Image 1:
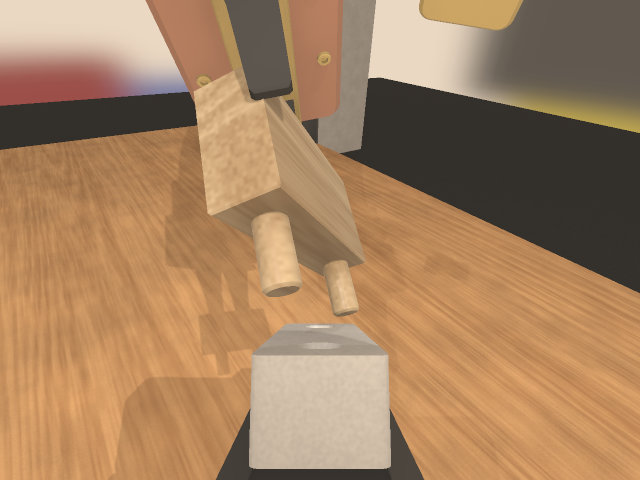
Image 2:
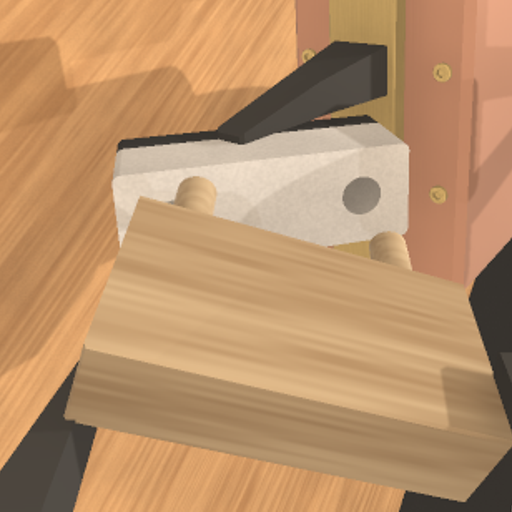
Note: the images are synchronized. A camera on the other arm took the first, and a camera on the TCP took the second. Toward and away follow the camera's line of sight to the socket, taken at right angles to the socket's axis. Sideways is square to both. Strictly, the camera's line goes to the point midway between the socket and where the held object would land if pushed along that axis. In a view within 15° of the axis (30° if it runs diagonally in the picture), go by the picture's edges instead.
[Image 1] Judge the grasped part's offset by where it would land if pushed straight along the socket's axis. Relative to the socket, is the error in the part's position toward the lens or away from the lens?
Toward the lens
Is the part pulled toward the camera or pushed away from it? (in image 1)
pulled
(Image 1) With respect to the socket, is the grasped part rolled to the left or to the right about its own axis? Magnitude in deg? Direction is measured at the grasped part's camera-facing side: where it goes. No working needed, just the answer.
20° left
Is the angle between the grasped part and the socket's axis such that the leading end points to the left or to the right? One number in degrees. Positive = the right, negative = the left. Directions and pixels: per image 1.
12
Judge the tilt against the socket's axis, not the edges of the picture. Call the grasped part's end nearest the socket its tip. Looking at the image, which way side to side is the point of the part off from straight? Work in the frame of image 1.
Right
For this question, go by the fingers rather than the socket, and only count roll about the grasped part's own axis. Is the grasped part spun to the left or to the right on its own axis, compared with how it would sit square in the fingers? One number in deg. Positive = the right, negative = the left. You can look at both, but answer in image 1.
-20
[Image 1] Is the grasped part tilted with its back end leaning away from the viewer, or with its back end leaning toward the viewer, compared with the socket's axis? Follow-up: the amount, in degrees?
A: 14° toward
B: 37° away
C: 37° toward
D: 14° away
D
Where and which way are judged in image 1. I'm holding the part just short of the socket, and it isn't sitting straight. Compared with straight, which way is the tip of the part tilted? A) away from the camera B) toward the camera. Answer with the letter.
B
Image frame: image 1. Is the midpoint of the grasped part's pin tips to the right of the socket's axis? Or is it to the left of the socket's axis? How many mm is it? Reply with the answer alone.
0.4 mm right
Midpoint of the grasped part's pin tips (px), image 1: (321, 305)
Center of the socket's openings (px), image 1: (320, 334)
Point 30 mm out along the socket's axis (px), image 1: (320, 205)
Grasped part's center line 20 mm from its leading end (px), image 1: (303, 224)
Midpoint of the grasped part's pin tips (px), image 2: (295, 217)
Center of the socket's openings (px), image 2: (271, 207)
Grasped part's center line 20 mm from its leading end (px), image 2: (294, 296)
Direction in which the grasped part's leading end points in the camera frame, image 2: [-0.01, -0.48, 0.88]
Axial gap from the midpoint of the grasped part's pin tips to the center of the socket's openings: 6.6 mm
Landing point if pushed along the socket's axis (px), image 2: (287, 203)
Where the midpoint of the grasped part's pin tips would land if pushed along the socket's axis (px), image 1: (321, 335)
